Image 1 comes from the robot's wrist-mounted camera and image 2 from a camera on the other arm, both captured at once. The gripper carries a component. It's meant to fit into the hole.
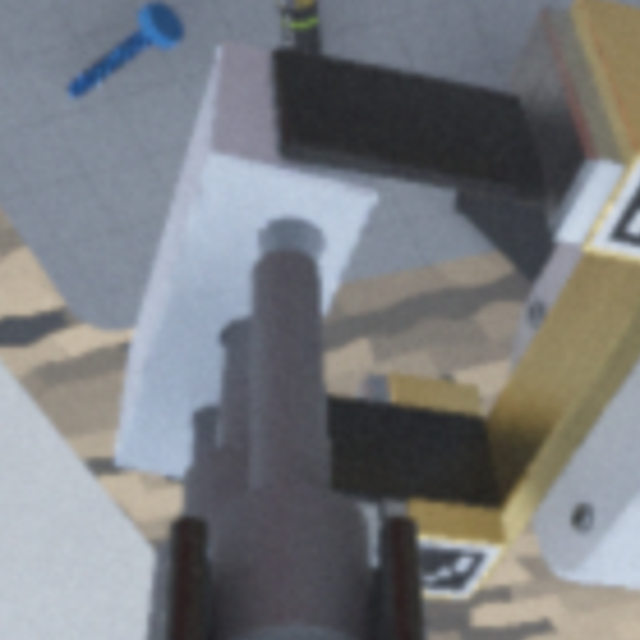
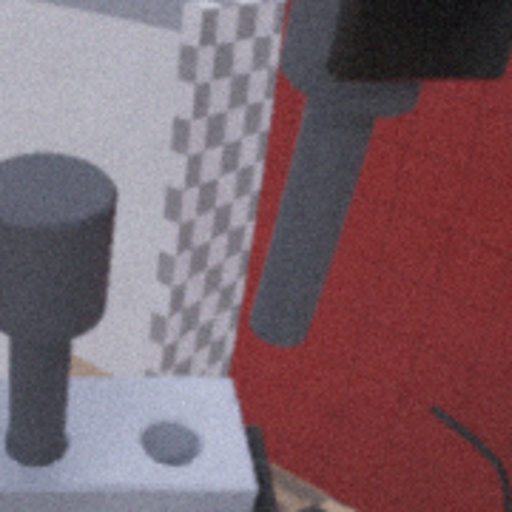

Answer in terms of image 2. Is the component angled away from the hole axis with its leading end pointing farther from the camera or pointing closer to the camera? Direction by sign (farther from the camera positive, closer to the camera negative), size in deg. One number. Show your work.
Leading end at [278, 325]
30 mm back along its center line: [337, 124]
If it were straight, that would be at [330, 118]
The difference has a component of 4.5 px closer to the camera
At about 3.94 px/mm, that's 4.5 / 3.94 = 1.1 mm
Its rear end leans asin(1.1 / 30) = 2° that way, so its leading end points farther from the camera
Final answer: 2

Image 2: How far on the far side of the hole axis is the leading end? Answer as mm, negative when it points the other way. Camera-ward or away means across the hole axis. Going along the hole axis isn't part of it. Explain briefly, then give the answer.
Image 2: leading end at [278, 325], hole at [171, 441]
Image 1: leading end at [286, 273], hole at [290, 243]
Let g be the gap along the axis, d the offset away from image 2's camera, and s the offset to the right in image 2
s ≈ 10.1 mm
In image 2 it looks 17.4 mm out along the axis: 0.68 g + 0.74 d - 0.04 s = 17.4
In image 1 it looks 3.4 mm out along the axis: 0.67 g - 0.41 d - 0.61 s = 3.4
Solving: g = 18.6 mm, d = 7.0 mm
Final answer: 7.0

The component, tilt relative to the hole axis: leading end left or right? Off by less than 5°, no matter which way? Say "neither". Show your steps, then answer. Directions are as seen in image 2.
Leading end at [278, 325]
30 mm back along its center line: [337, 124]
If it were straight, that would be at [330, 118]
The difference has a component of 6.8 px right
At about 9.23 px/mm, that's 6.8 / 9.23 = 0.7 mm
Its rear end leans asin(0.7 / 30) = 1° that way, so its leading end points left
Final answer: neither

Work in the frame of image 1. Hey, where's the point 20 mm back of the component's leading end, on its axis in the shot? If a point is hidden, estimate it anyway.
[288, 408]

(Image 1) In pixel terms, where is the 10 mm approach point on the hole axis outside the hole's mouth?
[287, 298]

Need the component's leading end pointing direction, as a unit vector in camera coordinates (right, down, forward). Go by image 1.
[0.00, -0.80, 0.59]

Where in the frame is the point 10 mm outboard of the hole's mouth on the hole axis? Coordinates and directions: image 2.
[182, 390]

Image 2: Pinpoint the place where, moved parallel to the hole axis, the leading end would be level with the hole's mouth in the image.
[249, 423]

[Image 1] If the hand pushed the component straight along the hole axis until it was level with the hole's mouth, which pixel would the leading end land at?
[290, 168]
